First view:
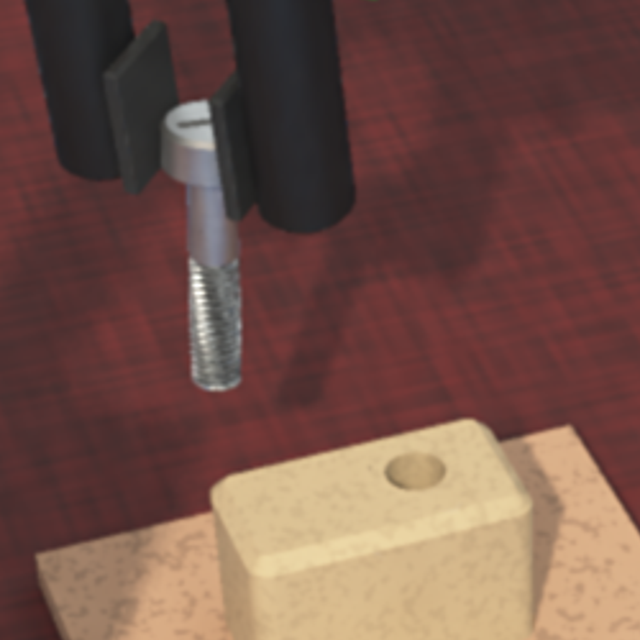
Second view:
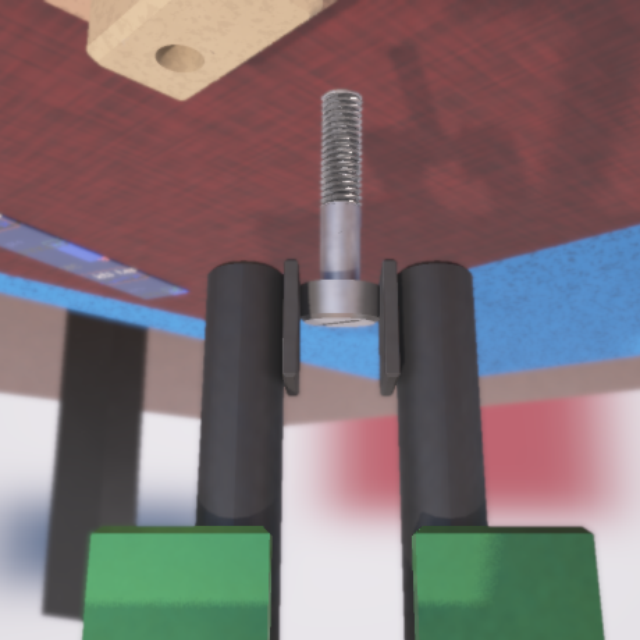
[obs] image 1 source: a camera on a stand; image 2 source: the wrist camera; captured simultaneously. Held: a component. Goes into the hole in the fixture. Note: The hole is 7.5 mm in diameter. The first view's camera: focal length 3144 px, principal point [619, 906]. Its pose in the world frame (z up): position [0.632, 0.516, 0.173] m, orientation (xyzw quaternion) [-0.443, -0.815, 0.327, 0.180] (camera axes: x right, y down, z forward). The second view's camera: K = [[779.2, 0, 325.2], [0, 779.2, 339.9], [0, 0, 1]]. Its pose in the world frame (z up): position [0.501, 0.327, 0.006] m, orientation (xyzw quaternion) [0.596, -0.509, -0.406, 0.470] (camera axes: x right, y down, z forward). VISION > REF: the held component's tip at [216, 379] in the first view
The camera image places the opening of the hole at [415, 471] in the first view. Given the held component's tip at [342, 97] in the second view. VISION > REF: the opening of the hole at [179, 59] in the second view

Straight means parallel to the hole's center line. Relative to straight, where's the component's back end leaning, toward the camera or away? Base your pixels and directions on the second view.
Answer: It's leaning away from the camera.

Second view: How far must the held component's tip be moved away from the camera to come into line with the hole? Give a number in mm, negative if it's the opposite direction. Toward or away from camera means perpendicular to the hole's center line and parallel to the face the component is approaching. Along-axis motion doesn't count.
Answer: +5.4

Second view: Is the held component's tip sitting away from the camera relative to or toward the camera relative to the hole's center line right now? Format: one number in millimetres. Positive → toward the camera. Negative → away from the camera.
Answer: +5.4
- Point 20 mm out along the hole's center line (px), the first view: [408, 334]
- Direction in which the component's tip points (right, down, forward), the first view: [-0.06, 0.77, 0.64]
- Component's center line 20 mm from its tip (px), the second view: [340, 230]
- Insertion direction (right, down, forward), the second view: [0.01, -0.97, 0.23]
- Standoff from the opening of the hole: 8.1 mm
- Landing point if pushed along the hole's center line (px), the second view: [342, 48]
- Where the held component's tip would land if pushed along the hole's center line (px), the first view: [222, 432]
